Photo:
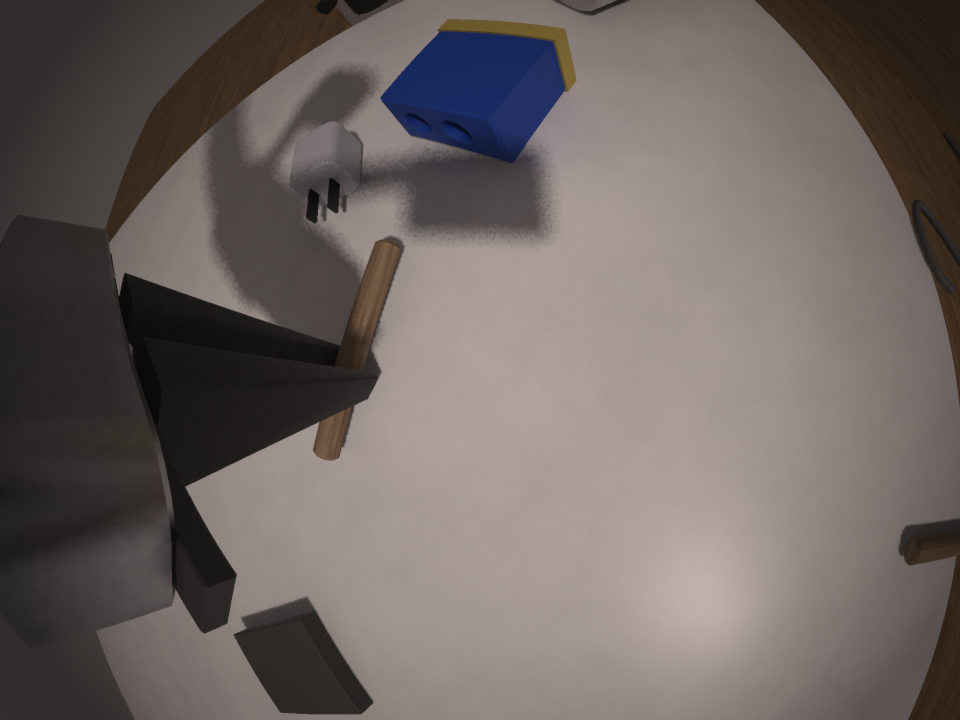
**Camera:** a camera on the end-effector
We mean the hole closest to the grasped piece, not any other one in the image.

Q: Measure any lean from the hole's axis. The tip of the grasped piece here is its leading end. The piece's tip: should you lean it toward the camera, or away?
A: toward
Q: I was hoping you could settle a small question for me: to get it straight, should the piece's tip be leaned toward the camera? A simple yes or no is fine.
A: Yes
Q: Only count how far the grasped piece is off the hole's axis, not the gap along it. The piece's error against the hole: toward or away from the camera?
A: Away
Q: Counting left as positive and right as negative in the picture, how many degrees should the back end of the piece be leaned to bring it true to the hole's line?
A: 11.3°
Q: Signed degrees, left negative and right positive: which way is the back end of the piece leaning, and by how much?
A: +11.3°
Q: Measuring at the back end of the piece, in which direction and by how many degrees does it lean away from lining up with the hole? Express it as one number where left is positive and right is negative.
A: -11.3°
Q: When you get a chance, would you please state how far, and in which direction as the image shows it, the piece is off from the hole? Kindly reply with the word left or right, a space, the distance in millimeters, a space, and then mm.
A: right 3 mm
